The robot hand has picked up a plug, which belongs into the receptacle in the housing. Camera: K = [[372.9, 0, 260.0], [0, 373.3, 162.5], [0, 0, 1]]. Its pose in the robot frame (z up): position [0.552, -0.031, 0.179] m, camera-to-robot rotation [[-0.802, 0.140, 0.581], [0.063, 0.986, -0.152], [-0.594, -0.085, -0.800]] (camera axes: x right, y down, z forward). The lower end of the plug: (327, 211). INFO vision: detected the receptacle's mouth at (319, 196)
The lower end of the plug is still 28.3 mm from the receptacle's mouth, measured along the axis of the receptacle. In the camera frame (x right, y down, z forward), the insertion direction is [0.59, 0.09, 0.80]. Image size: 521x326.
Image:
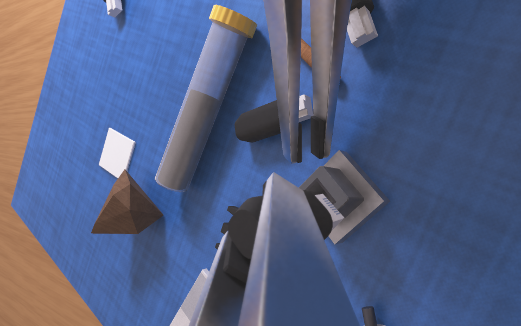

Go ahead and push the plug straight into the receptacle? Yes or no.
No. Tilt the plug's tail end 6° toward the top of the picture, pivoting on its tip. Turn it 2° clockwise, as seen from its tail end. Shift the plug 6.2 mm toward the top of the picture and 18.0 mm away from the viewer. Then guide it straight in.

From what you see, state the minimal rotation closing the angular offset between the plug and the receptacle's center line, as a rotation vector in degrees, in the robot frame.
[6, 1, 0]

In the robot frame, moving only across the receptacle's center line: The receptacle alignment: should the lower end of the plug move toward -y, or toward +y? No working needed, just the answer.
-y

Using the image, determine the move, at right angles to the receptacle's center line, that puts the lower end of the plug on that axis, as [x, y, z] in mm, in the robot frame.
[17.5, -7.5, 0.0]
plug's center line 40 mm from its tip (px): (265, 229)
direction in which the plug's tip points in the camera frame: [0.58, -0.01, 0.82]
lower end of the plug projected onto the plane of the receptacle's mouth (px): (358, 210)
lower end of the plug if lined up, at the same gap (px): (285, 195)
